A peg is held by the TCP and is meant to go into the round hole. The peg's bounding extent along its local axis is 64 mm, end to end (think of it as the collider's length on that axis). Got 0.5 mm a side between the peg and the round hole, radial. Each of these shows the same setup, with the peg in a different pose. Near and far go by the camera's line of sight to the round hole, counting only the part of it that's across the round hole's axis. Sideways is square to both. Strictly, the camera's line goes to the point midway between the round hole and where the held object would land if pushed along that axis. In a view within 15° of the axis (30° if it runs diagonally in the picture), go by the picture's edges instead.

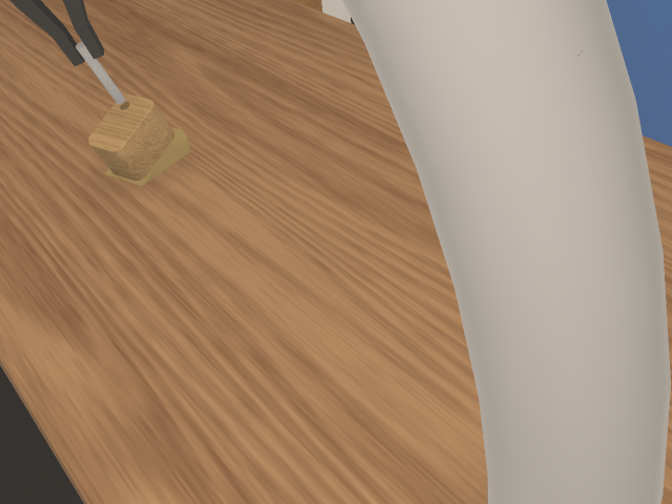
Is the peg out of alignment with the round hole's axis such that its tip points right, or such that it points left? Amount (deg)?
0 deg
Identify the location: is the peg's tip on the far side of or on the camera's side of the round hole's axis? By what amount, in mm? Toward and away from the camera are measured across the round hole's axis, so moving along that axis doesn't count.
0.0 mm
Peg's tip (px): (120, 100)
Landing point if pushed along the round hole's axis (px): (124, 105)

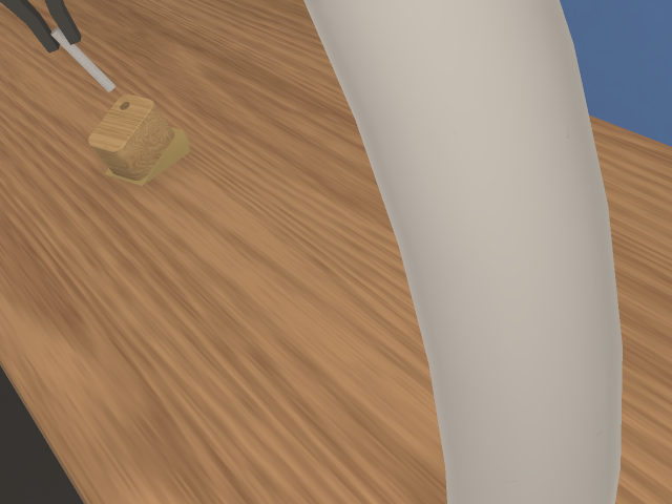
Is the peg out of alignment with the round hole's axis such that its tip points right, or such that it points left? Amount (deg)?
Right, 9 deg
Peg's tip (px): (111, 88)
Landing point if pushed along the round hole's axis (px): (124, 106)

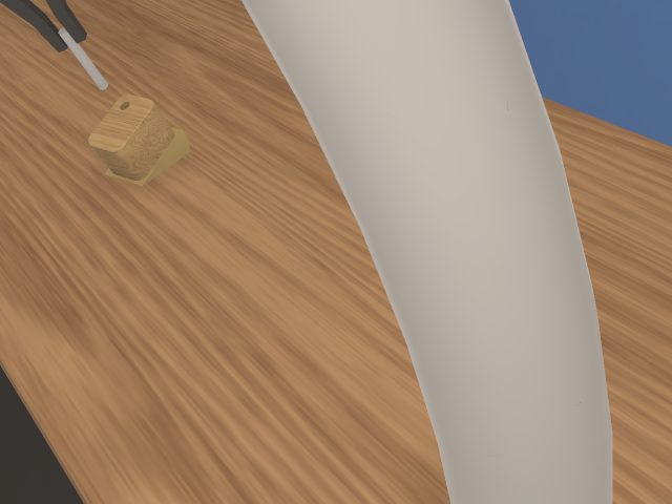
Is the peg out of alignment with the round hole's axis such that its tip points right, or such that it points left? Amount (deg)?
0 deg
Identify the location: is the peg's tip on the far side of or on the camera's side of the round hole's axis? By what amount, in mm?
Far side, 23.7 mm
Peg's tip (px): (104, 86)
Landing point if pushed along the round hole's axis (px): (110, 95)

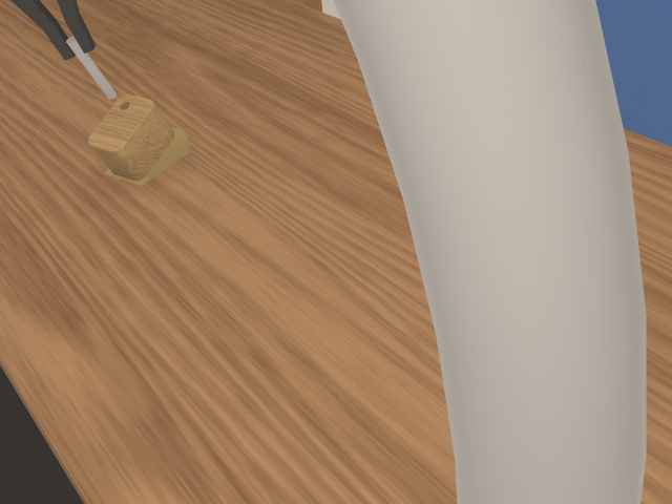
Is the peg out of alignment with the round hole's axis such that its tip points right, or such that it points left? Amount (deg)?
0 deg
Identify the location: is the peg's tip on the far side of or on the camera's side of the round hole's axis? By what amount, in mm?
Far side, 4.8 mm
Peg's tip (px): (112, 95)
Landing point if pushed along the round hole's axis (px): (119, 105)

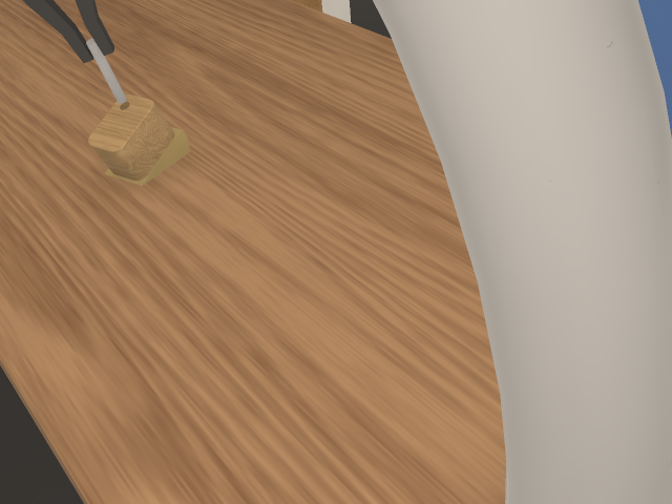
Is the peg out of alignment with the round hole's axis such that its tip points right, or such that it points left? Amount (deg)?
Left, 7 deg
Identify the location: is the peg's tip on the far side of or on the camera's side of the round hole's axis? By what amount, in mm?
Camera's side, 0.9 mm
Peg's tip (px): (122, 100)
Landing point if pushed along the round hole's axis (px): (126, 105)

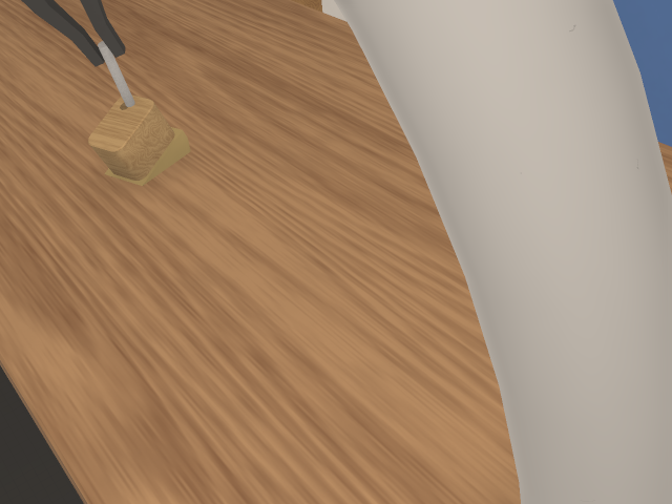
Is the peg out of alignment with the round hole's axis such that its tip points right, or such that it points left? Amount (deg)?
Left, 9 deg
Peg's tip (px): (130, 103)
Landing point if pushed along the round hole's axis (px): (130, 104)

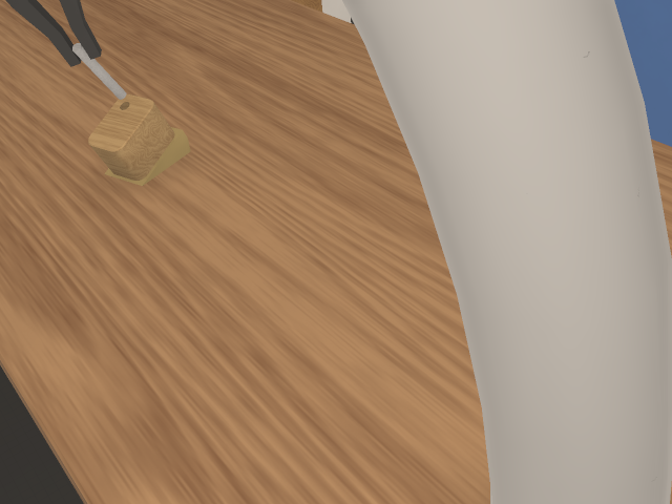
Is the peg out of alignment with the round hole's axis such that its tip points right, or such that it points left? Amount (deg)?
Right, 6 deg
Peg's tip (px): (122, 95)
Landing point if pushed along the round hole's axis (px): (128, 104)

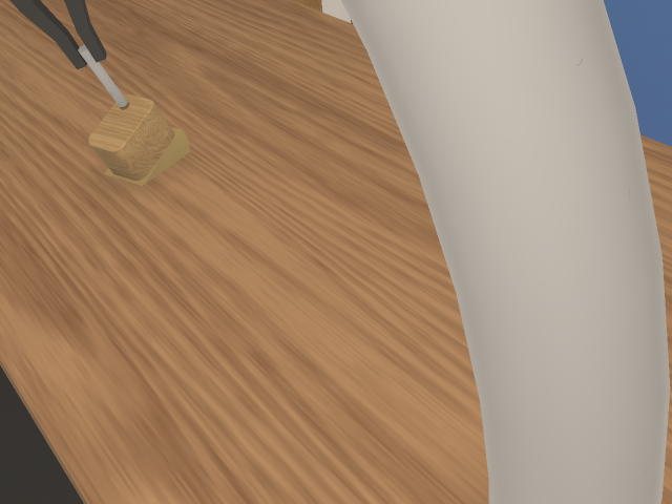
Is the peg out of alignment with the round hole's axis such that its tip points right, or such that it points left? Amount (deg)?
0 deg
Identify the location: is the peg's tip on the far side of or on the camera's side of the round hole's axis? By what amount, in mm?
0.0 mm
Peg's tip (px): (123, 103)
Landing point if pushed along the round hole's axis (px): (124, 105)
